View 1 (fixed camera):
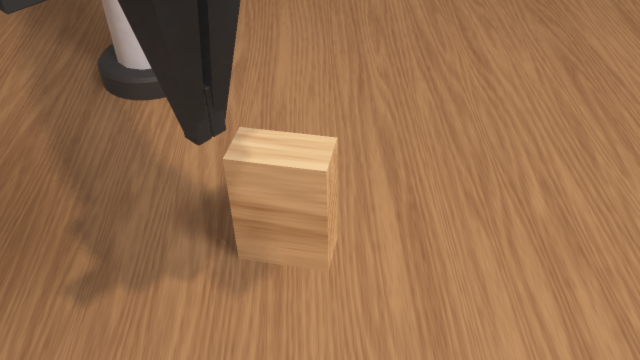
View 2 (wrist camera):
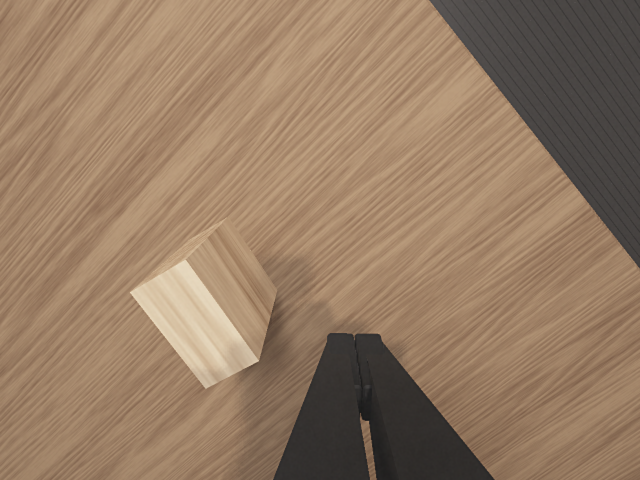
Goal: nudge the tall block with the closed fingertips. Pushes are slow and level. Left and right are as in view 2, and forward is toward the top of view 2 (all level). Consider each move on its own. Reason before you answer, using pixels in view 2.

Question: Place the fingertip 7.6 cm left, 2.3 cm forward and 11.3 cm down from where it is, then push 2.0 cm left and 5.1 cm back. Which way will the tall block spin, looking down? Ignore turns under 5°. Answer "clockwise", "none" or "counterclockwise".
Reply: Center of mass: (218, 291)
Path: (197, 196) to (170, 282)
Looking along the push, its line passes 2.9 cm right of the center of mass.
Pushing on the right turns it counterclockwise.
Answer: counterclockwise

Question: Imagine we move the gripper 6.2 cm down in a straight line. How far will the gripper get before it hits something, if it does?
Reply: Path of the gripper's tip: (353, 347) to (341, 269)
Height above the table: 13.9 cm to 7.7 cm
Nothing is in the way.
Answer: All the way
